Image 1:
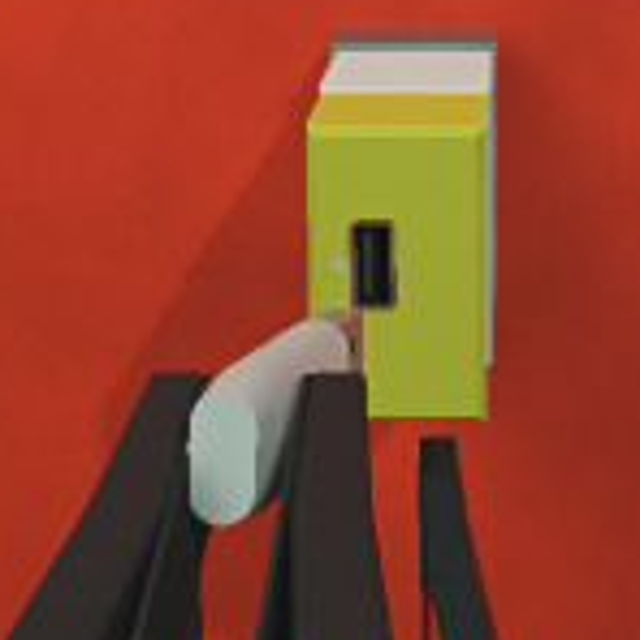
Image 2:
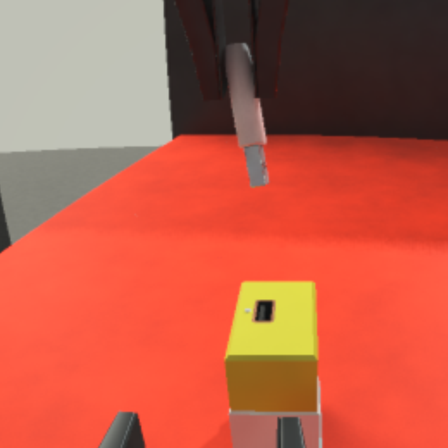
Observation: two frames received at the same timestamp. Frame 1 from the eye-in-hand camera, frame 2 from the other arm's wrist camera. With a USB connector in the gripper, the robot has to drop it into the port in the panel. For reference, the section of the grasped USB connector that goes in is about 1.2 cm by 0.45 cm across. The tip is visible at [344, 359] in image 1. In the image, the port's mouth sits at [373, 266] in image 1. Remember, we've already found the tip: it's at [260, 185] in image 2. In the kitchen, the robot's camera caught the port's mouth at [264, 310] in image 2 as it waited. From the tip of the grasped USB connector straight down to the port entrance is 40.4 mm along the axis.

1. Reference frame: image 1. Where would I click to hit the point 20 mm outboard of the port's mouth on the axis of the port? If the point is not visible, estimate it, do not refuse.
[360, 322]
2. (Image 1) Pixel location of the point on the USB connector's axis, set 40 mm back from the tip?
[230, 451]
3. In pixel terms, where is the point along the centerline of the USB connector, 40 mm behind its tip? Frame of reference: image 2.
[237, 54]
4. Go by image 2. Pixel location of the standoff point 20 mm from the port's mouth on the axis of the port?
[261, 254]
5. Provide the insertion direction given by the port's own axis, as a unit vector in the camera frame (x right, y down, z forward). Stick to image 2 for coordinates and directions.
[0.02, 0.90, 0.43]
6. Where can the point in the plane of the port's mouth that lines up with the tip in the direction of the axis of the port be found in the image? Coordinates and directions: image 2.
[265, 303]
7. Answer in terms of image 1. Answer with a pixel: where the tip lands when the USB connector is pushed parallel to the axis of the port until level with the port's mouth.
[374, 237]
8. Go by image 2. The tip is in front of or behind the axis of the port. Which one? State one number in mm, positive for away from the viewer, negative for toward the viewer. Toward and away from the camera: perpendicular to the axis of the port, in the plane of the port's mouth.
+4.4
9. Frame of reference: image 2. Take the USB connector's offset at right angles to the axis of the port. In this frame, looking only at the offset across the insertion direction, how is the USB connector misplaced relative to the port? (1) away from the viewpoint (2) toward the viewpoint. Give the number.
1
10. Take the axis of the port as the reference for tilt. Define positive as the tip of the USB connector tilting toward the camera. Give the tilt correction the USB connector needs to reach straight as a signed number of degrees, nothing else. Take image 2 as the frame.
-14
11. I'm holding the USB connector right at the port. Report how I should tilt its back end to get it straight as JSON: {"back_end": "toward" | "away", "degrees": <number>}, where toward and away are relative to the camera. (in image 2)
{"back_end": "toward", "degrees": 14}
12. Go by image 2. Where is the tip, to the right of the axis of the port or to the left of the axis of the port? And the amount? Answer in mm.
Right, 0.7 mm
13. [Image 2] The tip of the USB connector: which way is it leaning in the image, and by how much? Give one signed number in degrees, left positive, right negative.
-8°
